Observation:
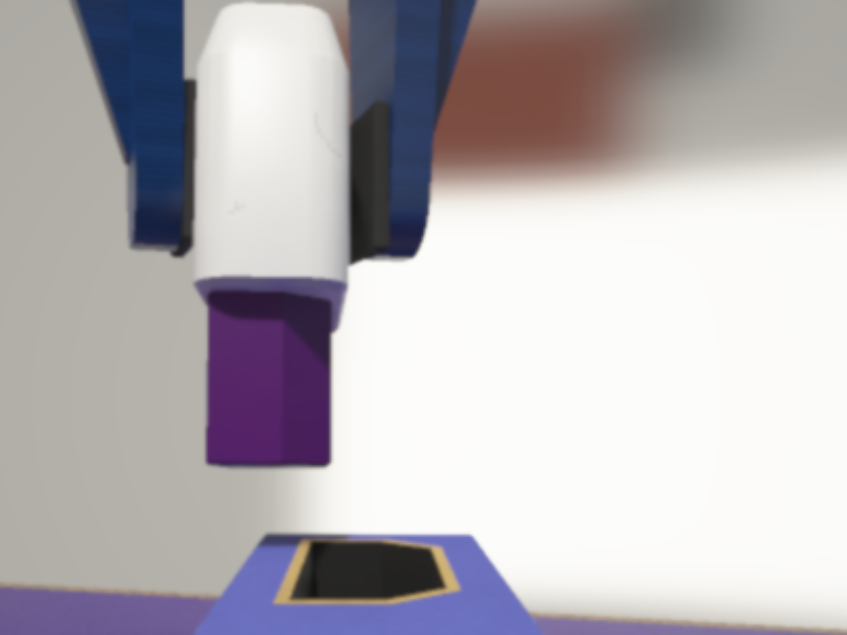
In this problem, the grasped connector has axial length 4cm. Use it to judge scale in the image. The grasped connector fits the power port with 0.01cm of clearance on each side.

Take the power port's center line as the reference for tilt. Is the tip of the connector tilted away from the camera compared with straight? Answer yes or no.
no
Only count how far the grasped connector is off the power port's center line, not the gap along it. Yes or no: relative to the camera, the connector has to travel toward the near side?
Yes
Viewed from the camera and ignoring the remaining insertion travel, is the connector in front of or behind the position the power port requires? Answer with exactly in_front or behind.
behind
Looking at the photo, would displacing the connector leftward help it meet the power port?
No
